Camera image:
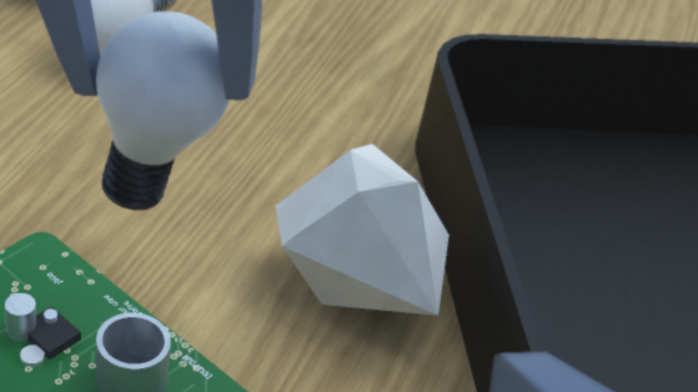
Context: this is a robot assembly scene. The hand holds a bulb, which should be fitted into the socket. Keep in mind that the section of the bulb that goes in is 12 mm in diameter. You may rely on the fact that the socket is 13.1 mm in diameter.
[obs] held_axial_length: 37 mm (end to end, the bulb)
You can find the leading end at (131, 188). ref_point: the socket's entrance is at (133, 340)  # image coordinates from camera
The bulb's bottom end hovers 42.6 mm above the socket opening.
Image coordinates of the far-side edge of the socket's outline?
(134, 317)
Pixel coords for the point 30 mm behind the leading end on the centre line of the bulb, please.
(170, 61)
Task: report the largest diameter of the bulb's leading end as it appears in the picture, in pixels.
63 px
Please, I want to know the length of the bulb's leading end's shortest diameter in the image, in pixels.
42 px
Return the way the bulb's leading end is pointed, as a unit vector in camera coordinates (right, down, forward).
[-0.17, 0.71, 0.68]
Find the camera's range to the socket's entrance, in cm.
22.7 cm
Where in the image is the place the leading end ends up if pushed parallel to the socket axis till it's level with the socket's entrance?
(125, 344)
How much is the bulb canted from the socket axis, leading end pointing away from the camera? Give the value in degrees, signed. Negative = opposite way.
+4
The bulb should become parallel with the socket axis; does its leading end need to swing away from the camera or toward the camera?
Toward
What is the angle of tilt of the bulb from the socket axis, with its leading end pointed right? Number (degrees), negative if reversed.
-11
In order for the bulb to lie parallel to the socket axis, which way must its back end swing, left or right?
Left
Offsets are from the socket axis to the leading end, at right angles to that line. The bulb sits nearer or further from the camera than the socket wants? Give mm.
Nearer, 1 mm.
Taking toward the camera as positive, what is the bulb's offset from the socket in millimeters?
1 mm
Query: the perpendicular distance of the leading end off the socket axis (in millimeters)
2 mm
